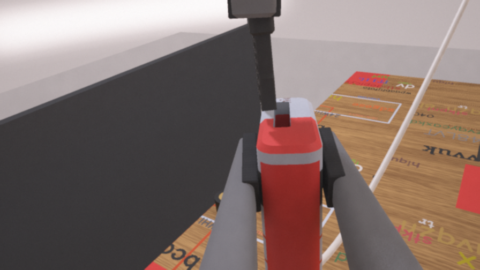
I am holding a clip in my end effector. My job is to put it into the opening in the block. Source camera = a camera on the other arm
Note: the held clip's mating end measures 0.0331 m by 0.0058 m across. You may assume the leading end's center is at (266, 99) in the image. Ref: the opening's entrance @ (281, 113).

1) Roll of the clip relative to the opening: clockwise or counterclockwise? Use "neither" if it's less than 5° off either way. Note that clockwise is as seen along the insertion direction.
counterclockwise

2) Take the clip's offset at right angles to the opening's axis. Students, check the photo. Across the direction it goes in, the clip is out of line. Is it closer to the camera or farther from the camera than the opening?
Closer

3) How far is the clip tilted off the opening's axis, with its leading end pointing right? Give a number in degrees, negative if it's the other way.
2

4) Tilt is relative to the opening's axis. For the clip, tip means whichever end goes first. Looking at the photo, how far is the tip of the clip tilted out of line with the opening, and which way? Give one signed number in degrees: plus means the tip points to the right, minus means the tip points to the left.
2°

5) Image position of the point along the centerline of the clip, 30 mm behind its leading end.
(259, 25)

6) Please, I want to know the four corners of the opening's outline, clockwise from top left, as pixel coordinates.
(274, 102), (289, 101), (291, 126), (273, 127)

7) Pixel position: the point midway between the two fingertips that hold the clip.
(258, 13)

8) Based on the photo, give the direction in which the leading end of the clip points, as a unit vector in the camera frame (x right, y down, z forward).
[0.12, 0.92, 0.37]

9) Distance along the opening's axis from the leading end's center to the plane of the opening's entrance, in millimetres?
7.4 mm

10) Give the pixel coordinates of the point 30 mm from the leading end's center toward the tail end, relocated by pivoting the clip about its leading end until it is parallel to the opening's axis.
(262, 25)

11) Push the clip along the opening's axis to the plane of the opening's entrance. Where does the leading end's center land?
(267, 116)

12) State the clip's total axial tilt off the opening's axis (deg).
2°
